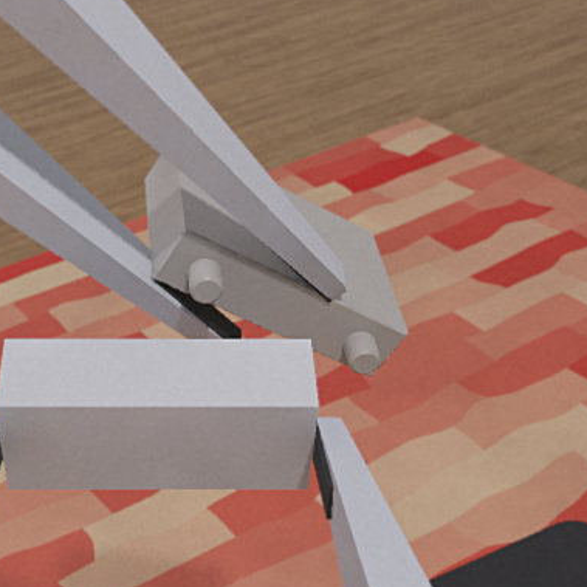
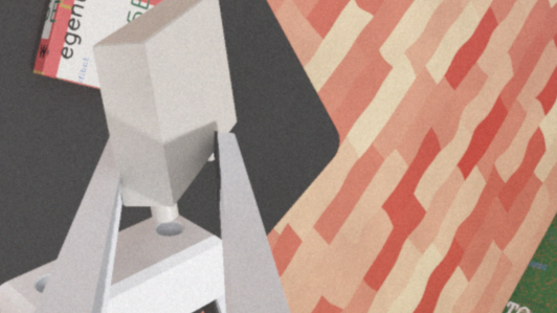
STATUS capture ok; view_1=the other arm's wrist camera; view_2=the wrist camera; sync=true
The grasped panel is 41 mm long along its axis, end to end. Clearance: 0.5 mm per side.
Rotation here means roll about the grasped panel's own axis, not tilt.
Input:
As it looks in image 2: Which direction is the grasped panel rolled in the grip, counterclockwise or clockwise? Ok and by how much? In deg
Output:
Clockwise, 19.2°
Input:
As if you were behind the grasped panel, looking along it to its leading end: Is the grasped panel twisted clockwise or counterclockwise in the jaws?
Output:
Clockwise
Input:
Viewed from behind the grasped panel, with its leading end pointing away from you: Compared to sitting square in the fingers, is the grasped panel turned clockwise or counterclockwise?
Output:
Clockwise
